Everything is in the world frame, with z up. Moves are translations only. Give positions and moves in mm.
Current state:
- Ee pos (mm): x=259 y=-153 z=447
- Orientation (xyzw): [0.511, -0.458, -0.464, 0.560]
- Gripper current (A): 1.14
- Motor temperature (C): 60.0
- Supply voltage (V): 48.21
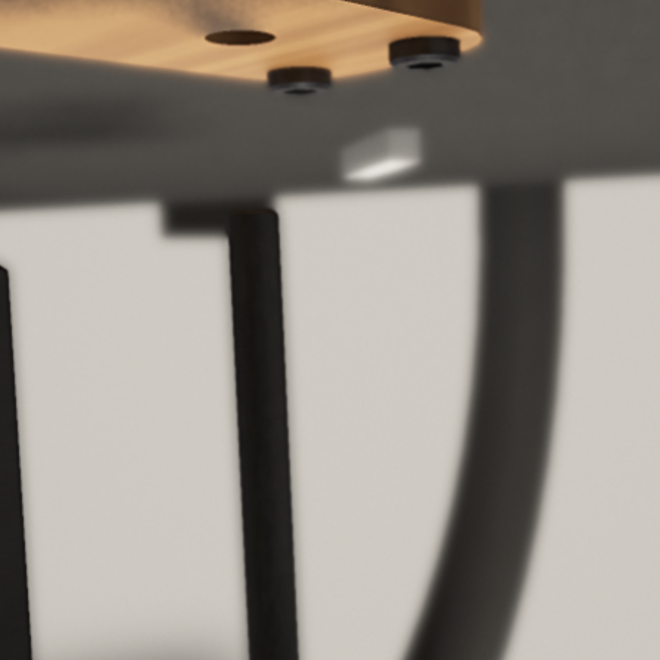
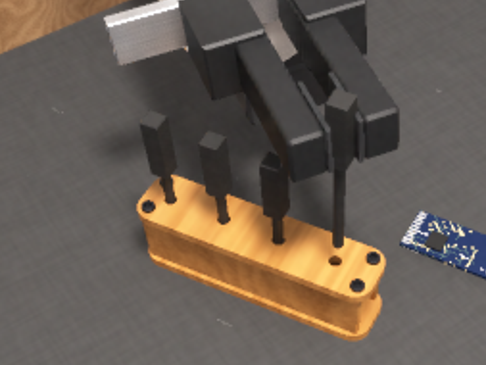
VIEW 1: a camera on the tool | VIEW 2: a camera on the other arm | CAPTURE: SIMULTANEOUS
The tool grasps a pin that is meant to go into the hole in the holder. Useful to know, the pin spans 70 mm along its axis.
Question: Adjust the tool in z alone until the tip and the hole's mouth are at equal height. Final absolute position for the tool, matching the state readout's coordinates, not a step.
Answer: x=259 y=-153 z=434
